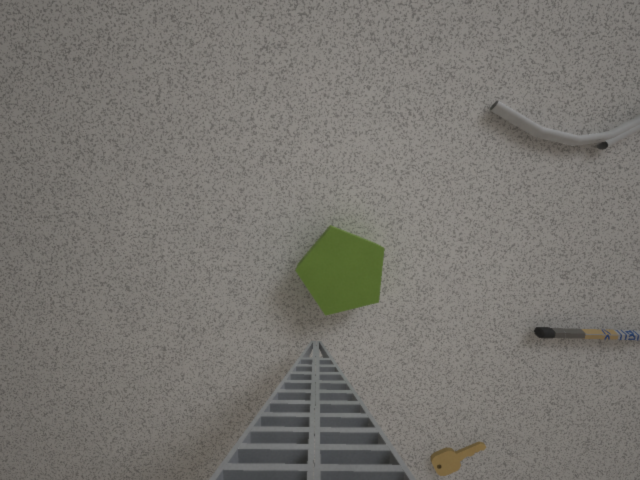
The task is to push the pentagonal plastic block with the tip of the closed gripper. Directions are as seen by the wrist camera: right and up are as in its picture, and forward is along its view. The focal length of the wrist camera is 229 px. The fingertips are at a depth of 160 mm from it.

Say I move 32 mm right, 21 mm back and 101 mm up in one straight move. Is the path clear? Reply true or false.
false

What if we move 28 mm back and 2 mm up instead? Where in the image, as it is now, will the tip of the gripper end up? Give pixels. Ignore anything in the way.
(315, 362)

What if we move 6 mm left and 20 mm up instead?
(307, 315)

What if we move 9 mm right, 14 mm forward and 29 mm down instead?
(328, 373)
